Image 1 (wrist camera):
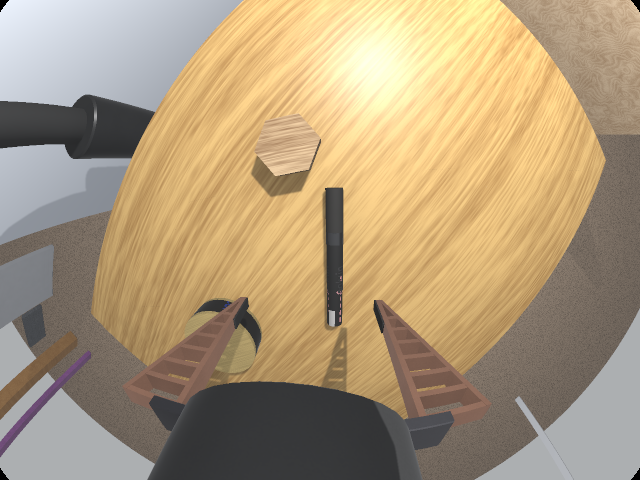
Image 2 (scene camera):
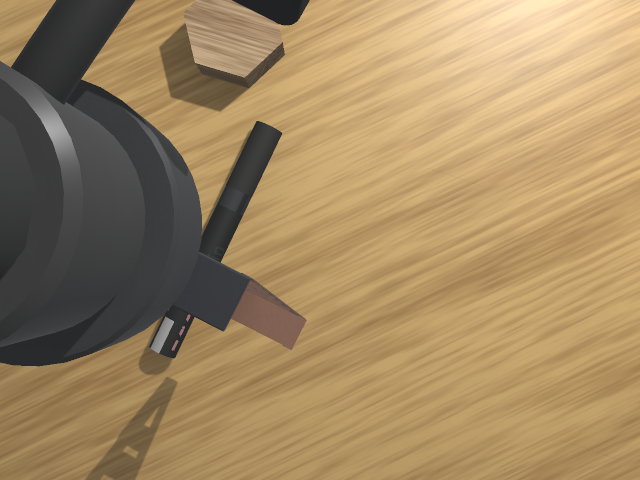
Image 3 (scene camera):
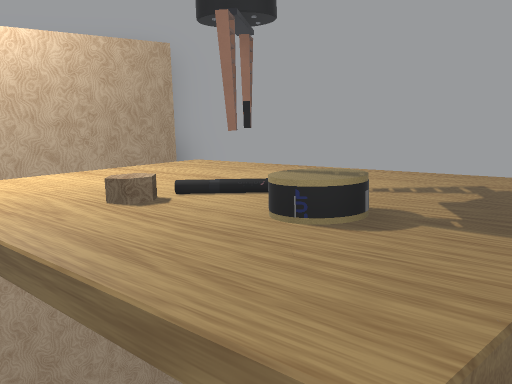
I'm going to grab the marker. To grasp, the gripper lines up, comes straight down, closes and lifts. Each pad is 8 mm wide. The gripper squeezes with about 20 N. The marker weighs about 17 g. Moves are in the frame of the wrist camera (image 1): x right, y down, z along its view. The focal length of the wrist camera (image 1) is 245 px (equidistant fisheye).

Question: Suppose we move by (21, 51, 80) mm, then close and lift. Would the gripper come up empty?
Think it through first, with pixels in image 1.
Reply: Open fingertips: (289, 328) and (374, 329)
Their height above the table: 8 mm
Way in: clear.
Between the pads: nothing. They close 6 mm to the side of it.
Answer: Yes.

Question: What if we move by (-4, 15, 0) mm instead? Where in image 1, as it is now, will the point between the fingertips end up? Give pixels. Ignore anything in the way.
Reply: (304, 323)

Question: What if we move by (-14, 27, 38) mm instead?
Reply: (296, 321)
